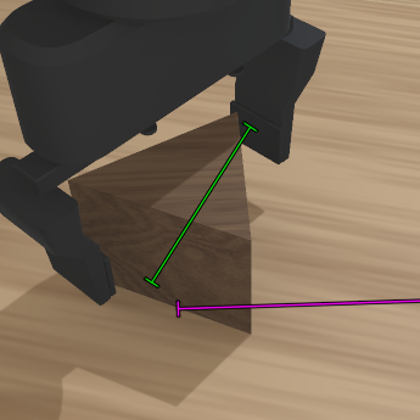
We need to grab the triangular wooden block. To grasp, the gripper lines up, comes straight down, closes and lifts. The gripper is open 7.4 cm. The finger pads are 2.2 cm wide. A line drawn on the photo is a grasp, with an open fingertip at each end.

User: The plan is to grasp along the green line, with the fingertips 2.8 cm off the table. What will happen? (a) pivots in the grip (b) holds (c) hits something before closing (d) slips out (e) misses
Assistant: b
